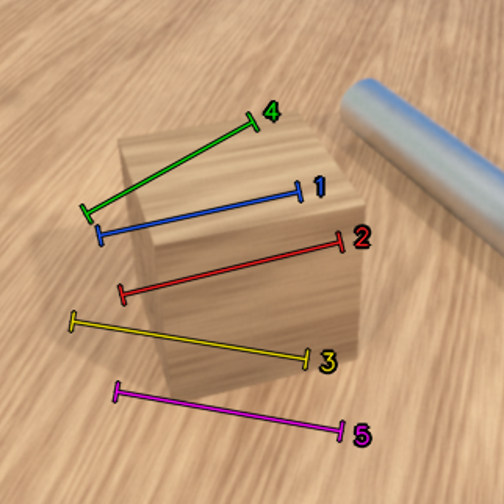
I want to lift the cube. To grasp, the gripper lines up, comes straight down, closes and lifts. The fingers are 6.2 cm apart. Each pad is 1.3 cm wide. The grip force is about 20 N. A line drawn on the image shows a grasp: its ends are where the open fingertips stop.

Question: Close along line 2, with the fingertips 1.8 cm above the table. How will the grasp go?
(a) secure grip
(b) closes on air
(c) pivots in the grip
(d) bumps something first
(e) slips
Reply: a
